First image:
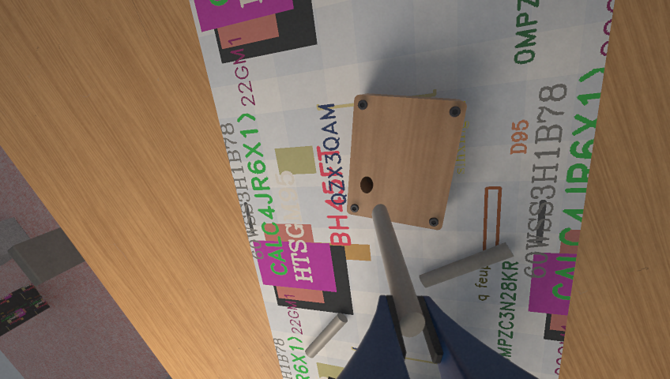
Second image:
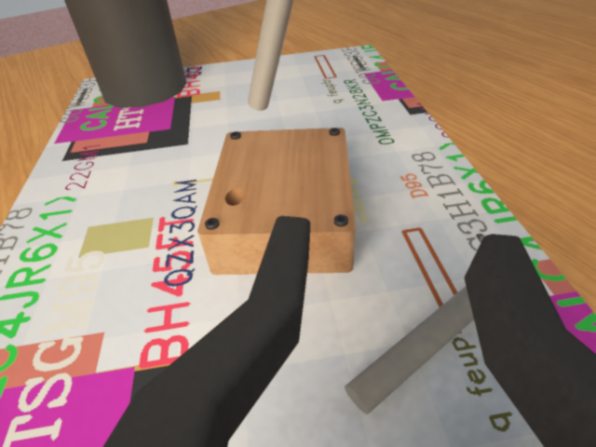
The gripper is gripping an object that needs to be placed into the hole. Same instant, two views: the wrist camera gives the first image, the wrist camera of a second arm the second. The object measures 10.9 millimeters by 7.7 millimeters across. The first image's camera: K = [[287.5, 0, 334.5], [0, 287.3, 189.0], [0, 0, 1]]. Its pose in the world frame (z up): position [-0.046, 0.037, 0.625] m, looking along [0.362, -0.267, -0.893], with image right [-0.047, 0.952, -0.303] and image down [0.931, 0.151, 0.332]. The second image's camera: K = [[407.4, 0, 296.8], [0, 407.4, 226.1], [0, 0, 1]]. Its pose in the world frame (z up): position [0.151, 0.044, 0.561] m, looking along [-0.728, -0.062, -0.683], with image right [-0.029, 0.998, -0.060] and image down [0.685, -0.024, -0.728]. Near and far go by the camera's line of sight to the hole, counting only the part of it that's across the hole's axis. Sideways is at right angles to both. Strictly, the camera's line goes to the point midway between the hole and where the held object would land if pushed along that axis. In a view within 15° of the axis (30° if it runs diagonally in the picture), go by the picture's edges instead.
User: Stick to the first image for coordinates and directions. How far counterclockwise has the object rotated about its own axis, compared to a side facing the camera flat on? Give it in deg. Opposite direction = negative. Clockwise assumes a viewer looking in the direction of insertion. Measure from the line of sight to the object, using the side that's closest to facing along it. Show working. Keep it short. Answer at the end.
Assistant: Across its tip, its midline runs from (371, 213) to (387, 213)
Square to the camera, that would run from (372, 215) to (387, 211)
So it's rolled about 19° clockwise
Answer: -19

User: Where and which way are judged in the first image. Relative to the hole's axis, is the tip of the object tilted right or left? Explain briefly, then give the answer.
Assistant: Tip at (379, 213)
50 mm back along its center line: (401, 289)
If it were straight, that would be at (355, 273)
The difference has a component of 49.1 px right
At about 3.02 px/mm, that's 49.1 / 3.02 = 16.3 mm
Its tail end leans asin(16.3 / 50) = 19° that way, so its tip points left
Answer: Left

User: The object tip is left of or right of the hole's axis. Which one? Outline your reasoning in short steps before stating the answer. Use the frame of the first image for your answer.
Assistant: Tip at (379, 213), hole at (366, 184)
Gap along the axis ≈ 41.7 mm
Pushed straight in, it lands at (390, 186)
Its miss has a component of 21.8 px right
Scale that way ≈ 1.59 px/mm
Offset = 21.8 / 1.59 = 13.7 mm
Answer: Right

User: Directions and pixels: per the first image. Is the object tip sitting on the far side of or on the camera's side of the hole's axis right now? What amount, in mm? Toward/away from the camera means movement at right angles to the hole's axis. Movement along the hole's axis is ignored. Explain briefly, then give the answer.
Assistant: The first image: tip at (379, 213), hole at (366, 184)
The second image: tip at (258, 101), hole at (235, 196)
Let g be the gap along the axis, d the offset away from the first image's camera, and s the offset to the right in the first image
s ≈ 13.7 mm
In the first image it looks 8.5 mm out along the axis: 0.38 g + 0.92 d - 0.09 s = 8.5
In the second image it looks 31.4 mm out along the axis: 0.79 g - 0.5 d - 0.35 s = 31.4
Solving: g = 41.6 mm, d = -6.6 mm
Answer: Camera's side, 6.6 mm
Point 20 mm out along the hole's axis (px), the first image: (359, 195)
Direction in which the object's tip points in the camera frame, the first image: [-0.01, -0.44, 0.90]
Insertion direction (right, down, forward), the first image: [0.30, -0.33, 0.89]
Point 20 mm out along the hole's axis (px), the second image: (226, 157)
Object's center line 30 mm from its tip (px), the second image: (276, 16)
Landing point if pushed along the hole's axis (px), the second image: (270, 193)

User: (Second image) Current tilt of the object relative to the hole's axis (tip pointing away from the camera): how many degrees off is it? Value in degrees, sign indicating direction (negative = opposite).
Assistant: 9

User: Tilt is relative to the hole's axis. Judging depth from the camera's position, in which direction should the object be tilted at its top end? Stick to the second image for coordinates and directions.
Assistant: Away from the camera's position
